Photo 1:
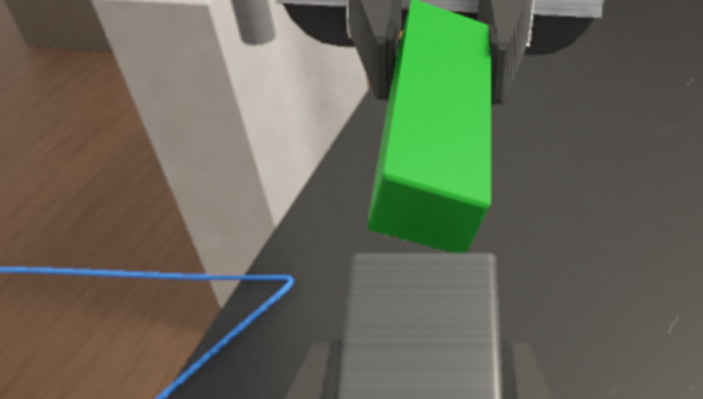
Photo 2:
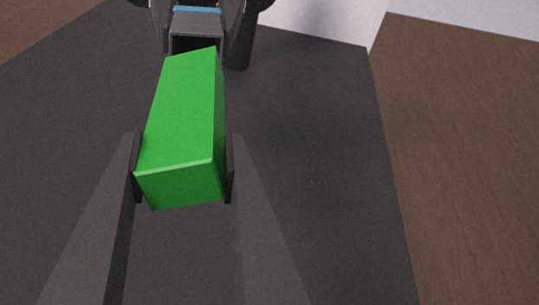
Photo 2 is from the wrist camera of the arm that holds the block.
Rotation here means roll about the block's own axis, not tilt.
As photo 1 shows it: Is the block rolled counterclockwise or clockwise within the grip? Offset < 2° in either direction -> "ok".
clockwise
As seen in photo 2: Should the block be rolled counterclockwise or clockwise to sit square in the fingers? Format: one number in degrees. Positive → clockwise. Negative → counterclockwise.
16
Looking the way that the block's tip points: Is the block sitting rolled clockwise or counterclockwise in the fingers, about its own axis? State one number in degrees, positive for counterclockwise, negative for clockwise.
16
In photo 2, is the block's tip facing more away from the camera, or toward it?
away
